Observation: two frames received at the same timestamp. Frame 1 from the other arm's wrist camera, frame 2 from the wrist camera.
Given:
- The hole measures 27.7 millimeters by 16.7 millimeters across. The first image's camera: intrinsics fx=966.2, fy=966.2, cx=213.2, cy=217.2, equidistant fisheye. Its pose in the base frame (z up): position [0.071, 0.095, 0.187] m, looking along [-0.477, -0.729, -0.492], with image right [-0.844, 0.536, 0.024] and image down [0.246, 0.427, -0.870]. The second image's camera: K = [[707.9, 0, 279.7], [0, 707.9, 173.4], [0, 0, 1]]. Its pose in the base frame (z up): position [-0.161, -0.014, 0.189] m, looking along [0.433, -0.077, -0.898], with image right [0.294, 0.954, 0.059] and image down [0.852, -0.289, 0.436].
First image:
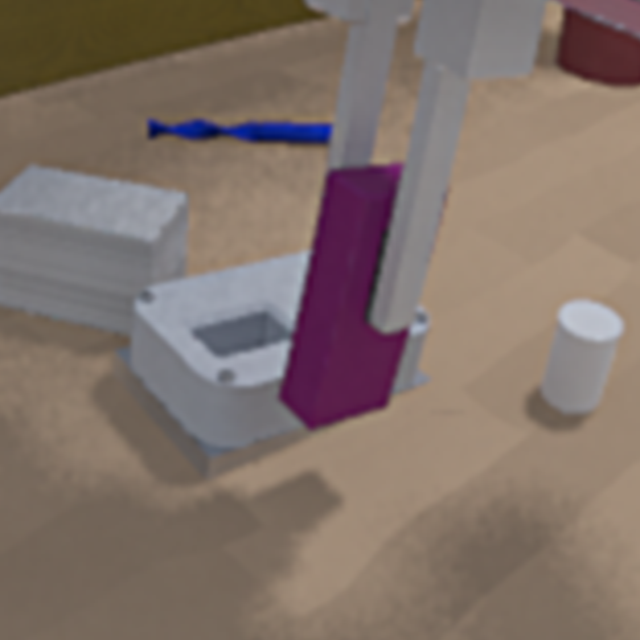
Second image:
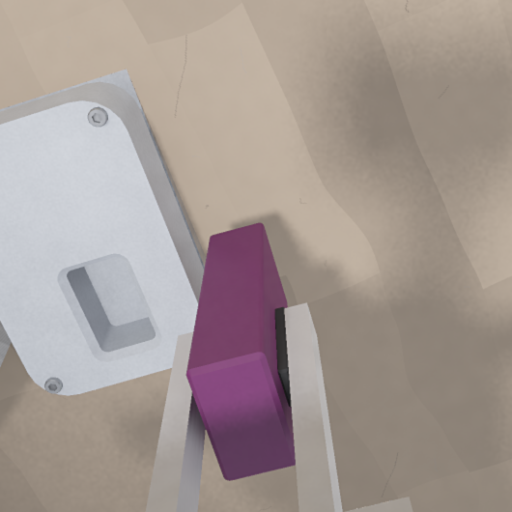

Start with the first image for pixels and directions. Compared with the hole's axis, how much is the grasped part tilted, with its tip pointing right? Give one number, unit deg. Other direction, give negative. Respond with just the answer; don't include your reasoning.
-2
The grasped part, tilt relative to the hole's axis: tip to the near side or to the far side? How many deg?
Near side, 1°
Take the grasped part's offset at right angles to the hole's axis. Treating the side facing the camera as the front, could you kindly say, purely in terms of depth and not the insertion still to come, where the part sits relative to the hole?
In front of it
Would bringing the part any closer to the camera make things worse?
Yes
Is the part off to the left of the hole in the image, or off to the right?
It's off to the right.
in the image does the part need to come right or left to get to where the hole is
left
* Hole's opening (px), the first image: (244, 328)
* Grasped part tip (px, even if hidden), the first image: (332, 405)
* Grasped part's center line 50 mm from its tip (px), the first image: (376, 231)
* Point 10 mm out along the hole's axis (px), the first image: (248, 298)
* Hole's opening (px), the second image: (110, 309)
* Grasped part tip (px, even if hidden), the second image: (249, 270)
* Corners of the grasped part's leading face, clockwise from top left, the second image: (213, 236), (260, 224), (283, 302), (238, 313)
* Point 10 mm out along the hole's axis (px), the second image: (103, 329)
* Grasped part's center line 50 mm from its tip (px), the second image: (245, 377)
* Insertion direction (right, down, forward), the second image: [-0.03, -0.35, 0.94]
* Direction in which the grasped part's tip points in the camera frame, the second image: [-0.03, -0.31, 0.95]
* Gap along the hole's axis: 0.7 mm
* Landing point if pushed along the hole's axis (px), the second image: (249, 268)
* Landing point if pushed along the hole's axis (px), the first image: (332, 407)
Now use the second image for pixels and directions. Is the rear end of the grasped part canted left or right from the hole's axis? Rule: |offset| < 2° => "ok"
ok
